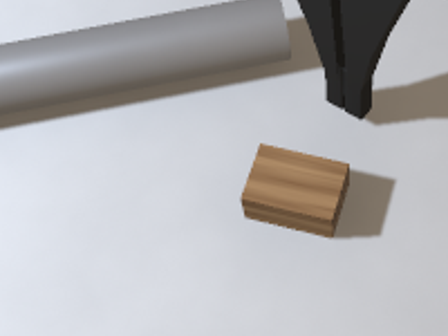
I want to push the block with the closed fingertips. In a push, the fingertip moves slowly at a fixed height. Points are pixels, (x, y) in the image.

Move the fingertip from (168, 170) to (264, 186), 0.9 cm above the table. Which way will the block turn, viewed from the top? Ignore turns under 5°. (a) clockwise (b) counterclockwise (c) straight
c
